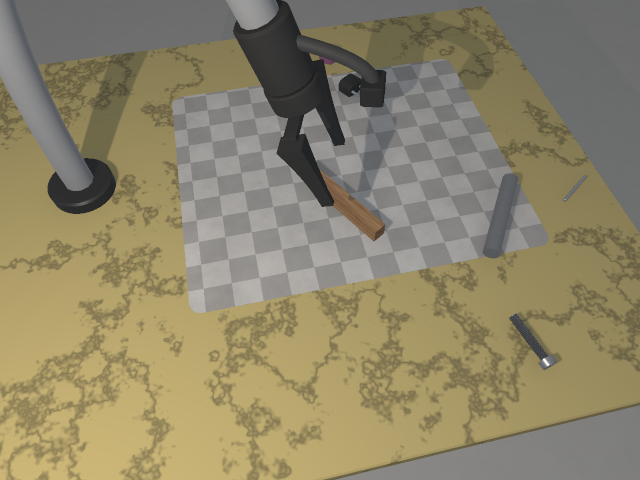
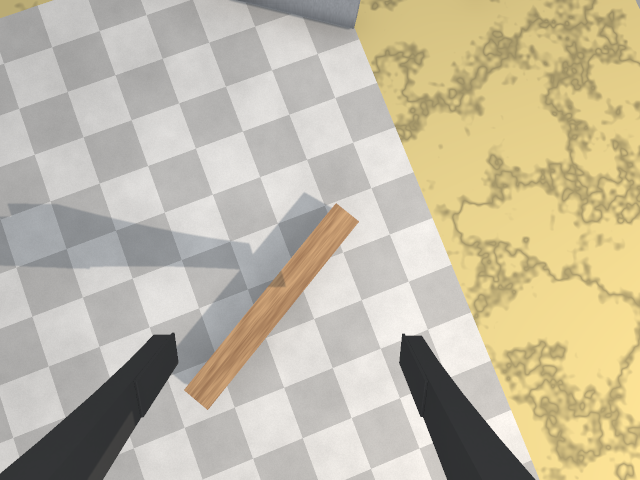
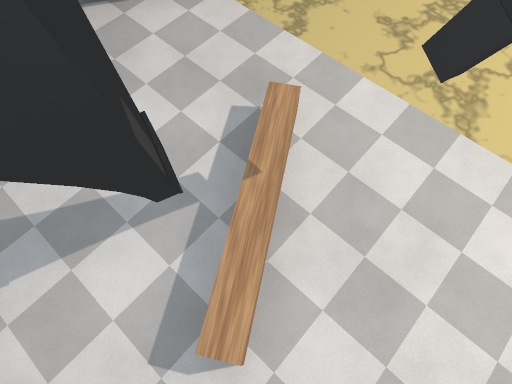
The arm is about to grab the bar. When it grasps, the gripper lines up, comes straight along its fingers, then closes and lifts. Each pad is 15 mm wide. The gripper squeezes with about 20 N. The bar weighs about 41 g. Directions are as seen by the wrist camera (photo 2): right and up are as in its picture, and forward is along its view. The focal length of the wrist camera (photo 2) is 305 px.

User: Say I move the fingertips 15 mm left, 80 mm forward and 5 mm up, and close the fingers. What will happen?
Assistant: It's held firmly, and lifts cleanly.
